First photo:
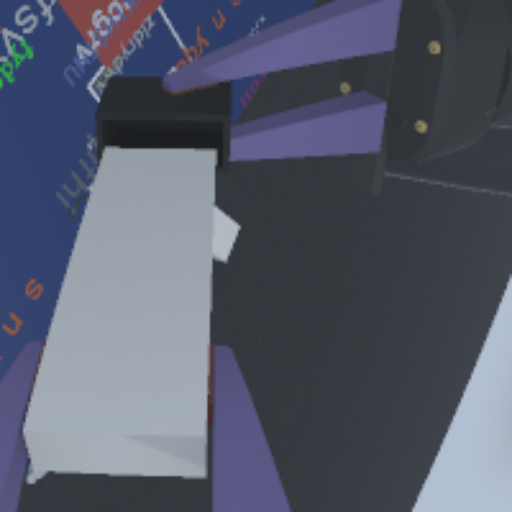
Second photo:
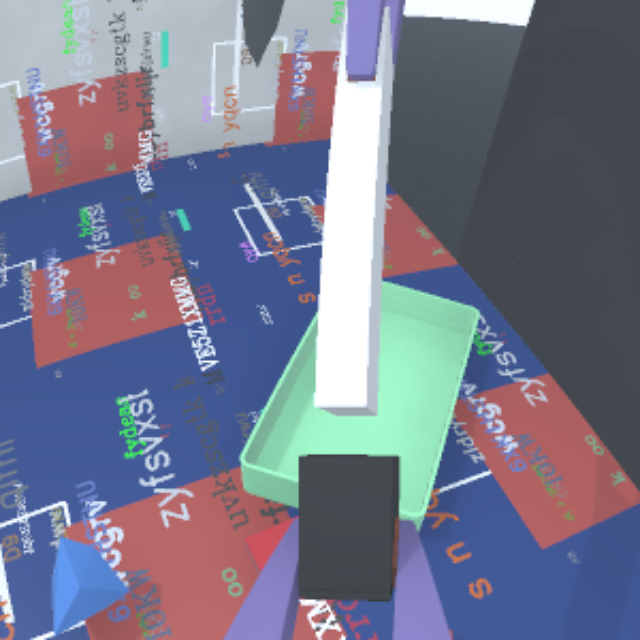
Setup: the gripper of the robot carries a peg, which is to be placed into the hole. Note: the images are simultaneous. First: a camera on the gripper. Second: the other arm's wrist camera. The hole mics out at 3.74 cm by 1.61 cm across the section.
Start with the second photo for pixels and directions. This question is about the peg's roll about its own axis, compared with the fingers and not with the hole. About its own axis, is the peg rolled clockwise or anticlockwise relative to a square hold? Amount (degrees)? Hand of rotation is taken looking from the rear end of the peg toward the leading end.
0°
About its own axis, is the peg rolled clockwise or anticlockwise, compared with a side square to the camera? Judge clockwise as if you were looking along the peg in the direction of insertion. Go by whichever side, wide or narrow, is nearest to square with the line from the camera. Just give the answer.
clockwise
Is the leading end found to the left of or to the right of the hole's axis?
left
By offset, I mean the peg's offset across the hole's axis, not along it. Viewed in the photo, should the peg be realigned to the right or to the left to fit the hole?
Right
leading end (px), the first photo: (160, 165)
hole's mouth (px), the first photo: (163, 144)
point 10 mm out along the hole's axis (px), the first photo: (160, 158)
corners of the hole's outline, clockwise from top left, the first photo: (101, 119), (224, 121), (222, 168), (104, 166)
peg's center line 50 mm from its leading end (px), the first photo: (144, 262)
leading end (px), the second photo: (349, 411)
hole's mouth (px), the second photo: (356, 455)
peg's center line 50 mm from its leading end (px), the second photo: (357, 220)
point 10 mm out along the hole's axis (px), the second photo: (356, 414)
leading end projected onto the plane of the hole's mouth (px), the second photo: (348, 455)
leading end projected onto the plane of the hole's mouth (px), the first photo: (163, 149)
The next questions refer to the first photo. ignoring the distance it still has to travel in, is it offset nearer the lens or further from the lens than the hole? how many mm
further from the lens, 2 mm
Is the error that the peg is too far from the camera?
Yes
